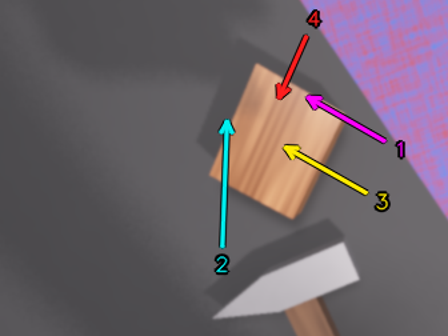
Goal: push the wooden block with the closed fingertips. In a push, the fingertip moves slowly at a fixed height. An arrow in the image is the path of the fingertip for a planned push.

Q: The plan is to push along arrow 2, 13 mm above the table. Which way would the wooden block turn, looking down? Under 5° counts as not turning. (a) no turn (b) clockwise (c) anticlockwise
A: b

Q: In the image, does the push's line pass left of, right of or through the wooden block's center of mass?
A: Left of it

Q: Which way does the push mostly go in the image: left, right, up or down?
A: up

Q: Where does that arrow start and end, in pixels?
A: From [222, 246] to [227, 121]
